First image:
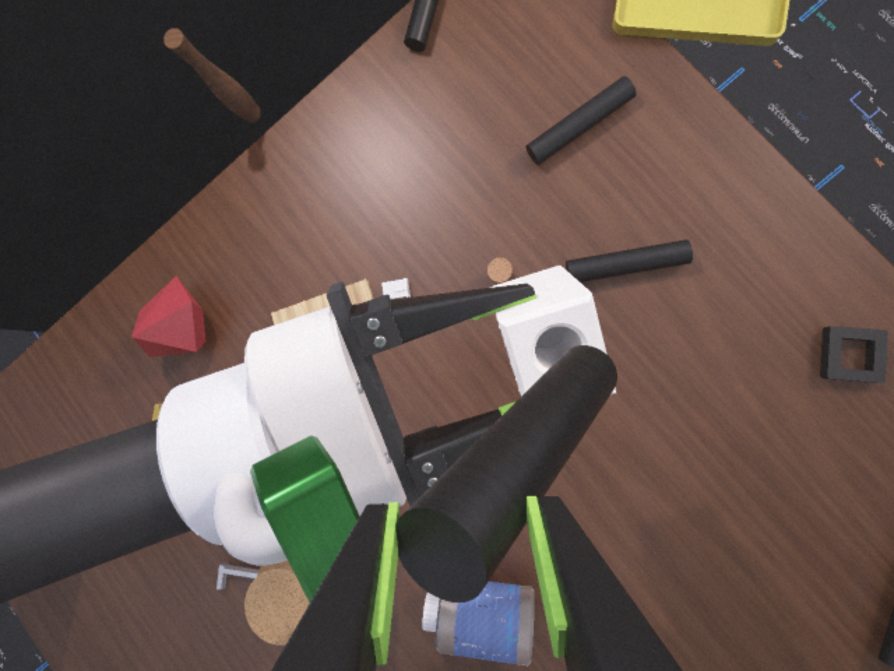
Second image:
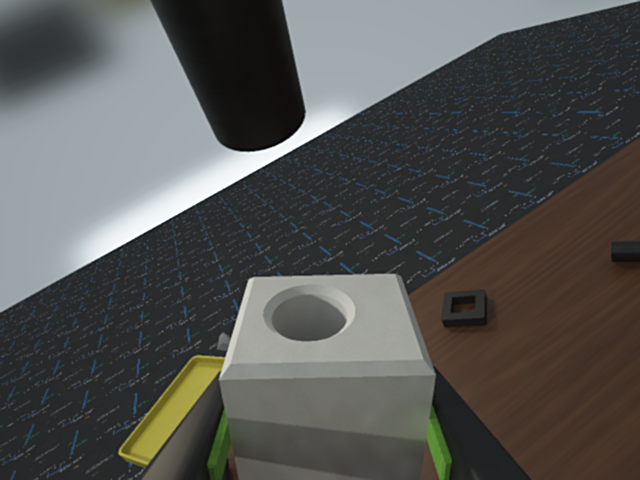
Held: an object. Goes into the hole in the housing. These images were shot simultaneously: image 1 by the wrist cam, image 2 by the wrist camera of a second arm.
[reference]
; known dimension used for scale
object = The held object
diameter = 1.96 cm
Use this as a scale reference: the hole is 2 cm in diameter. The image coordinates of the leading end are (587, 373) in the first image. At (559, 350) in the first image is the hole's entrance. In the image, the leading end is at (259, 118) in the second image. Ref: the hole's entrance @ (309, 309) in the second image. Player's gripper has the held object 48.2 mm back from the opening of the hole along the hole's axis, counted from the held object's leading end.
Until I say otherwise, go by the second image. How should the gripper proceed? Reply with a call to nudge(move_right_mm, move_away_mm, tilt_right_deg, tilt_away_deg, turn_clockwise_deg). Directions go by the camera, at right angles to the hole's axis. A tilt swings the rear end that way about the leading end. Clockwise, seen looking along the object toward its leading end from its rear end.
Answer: nudge(8.3, -2.4, 10, 28, 0)
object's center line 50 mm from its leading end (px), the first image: (531, 442)
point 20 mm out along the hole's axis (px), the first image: (569, 367)
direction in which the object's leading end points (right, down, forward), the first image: [0.50, -0.29, 0.82]
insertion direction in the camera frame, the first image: [0.00, -0.30, 0.95]
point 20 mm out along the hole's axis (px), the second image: (305, 241)
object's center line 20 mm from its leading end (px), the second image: (226, 20)
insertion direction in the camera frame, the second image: [0.03, 0.89, 0.45]
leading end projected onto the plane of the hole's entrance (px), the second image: (277, 307)
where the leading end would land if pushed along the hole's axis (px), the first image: (558, 330)
